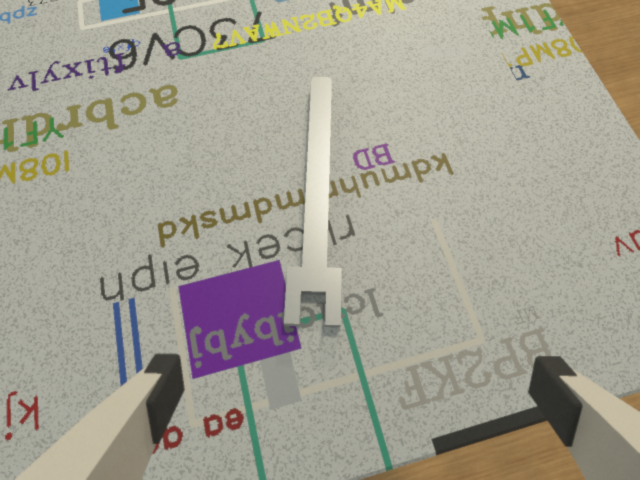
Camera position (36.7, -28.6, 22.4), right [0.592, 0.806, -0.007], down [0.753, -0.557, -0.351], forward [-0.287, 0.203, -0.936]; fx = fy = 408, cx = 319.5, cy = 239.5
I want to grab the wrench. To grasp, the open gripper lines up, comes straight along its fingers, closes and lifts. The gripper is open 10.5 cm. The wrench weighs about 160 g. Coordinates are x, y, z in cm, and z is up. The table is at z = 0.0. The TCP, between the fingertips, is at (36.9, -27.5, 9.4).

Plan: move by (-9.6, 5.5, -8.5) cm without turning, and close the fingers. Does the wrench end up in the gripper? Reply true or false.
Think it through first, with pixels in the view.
Open fingertips: (230, 184) and (407, 184)
Their height above the table: 0.9 cm
Way in: clear.
The fingers overlap it by 0.3 cm from their tips.
Width at the pads: 1.3 cm
Once gripped, the pads press on it head-on.
Weight: about 160 g
Center of mass: (317, 200)
The pads can hold that.
Answer: true
